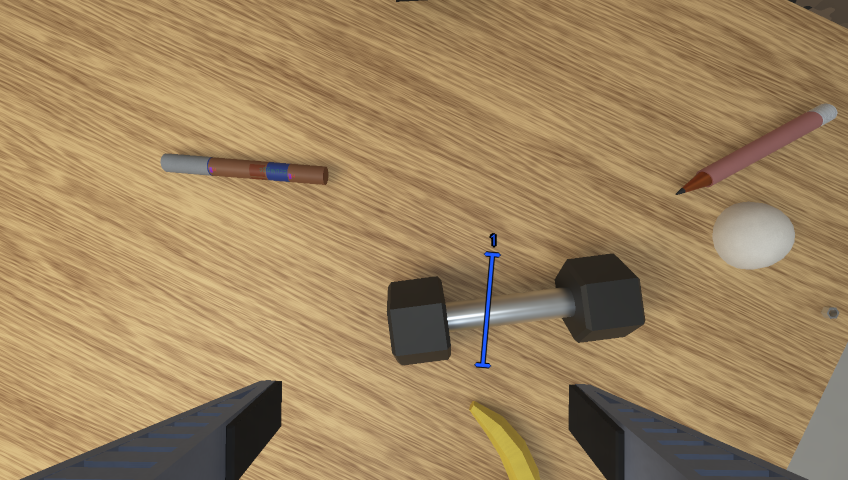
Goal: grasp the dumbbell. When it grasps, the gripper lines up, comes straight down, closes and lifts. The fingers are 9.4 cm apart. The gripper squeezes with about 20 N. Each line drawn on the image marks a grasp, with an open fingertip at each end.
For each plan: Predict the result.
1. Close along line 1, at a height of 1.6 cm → It swings in the fingers, since they grip too far from its center of mass.
